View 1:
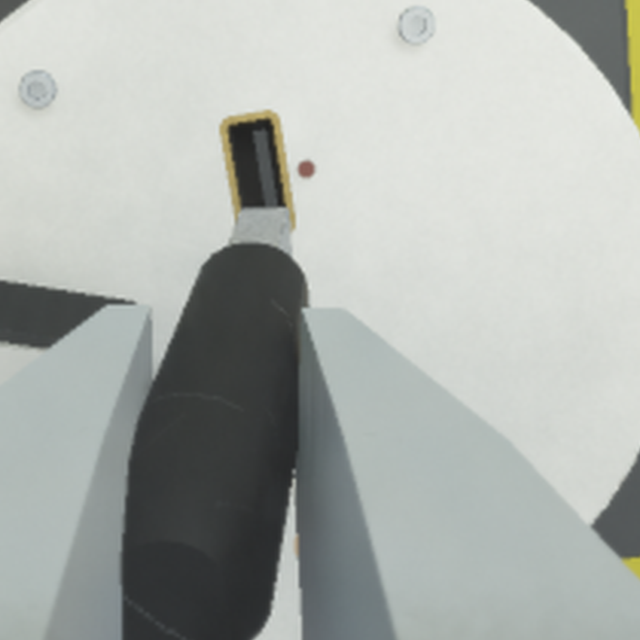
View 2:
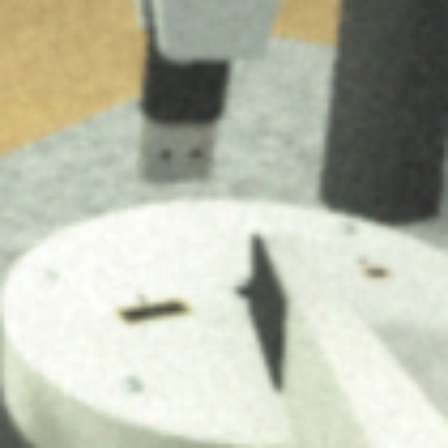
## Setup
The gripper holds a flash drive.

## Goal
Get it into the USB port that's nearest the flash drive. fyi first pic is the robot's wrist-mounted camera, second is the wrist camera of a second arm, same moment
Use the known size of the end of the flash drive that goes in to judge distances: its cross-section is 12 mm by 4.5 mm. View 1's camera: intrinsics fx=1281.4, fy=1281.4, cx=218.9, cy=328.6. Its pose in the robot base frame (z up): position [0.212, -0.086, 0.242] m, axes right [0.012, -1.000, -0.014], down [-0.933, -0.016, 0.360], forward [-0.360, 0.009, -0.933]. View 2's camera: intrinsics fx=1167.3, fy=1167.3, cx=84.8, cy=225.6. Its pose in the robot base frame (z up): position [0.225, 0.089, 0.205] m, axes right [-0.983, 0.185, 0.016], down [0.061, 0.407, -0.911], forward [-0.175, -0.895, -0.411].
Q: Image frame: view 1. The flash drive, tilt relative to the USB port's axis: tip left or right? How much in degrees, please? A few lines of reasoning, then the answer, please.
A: Tip at [269, 270]
50 mm back along its center line: [180, 587]
If it were straight, that would be at [288, 558]
The difference has a component of 107.9 px left
At about 17.99 px/mm, that's 107.9 / 17.99 = 6.0 mm
Its tail end leans asin(6.0 / 50) = 7° that way, so its tip points right
=> Right, 7°

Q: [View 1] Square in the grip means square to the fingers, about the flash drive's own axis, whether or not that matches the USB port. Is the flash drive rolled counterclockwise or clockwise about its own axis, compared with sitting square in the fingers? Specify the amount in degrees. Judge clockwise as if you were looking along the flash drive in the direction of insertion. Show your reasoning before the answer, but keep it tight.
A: Across its tip, its midline runs from [244, 270] to [293, 269]
Square in the fingers, that would run from [244, 268] to [293, 271]
So it's rolled about 5° counterclockwise
=> Counterclockwise, 5°

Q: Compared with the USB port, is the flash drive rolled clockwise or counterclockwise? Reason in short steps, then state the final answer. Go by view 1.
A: Across its tip, its midline runs from [244, 270] to [293, 269]
Matched to the USB port, that would run from [245, 272] to [293, 267]
So it's rolled about 5° clockwise
=> Clockwise

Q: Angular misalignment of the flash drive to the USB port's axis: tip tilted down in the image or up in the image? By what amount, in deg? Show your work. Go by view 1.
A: Tip at [269, 270]
50 mm back along its center line: [180, 587]
If it were straight, that would be at [288, 558]
The difference has a component of 34.3 px down in the image
At about 15.55 px/mm, that's 34.3 / 15.55 = 2.2 mm
Its tail end leans asin(2.2 / 50) = 3° that way, so its tip points up in the image
=> Up, 3°

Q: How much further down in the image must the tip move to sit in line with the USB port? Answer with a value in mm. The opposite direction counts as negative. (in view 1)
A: -2.3

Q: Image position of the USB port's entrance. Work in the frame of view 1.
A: [258, 176]

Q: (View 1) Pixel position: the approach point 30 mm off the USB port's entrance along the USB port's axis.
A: [263, 262]

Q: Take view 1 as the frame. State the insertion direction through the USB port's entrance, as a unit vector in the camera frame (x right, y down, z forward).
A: [0.01, -0.36, 0.93]

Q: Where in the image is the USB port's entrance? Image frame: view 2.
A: [154, 311]

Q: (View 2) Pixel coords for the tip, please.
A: [172, 177]

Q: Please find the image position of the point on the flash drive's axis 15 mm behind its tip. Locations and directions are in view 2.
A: [183, 97]

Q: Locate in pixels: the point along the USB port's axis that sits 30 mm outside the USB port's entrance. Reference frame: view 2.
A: [161, 154]

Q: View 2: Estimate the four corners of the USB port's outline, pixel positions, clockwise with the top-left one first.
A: [116, 310], [180, 299], [192, 312], [127, 323]

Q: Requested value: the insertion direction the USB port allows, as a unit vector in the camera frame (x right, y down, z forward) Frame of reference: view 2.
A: [-0.02, 0.91, 0.41]

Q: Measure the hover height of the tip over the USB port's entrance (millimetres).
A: 25.3 mm

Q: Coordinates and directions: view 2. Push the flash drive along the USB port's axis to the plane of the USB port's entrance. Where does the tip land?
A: [165, 308]

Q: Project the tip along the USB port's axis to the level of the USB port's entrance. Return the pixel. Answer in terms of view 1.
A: [264, 197]

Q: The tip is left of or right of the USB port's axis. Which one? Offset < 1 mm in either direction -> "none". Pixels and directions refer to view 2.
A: Right

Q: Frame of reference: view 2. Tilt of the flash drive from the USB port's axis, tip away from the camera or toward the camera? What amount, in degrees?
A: Away, 6°
